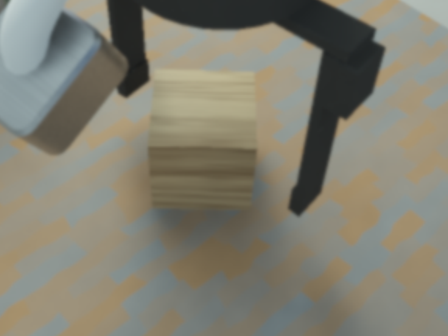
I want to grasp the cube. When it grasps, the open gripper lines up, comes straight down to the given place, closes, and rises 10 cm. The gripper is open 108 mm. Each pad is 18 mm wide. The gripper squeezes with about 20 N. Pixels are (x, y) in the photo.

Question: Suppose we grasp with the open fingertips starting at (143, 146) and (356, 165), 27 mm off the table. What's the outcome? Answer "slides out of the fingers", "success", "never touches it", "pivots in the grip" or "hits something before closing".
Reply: success
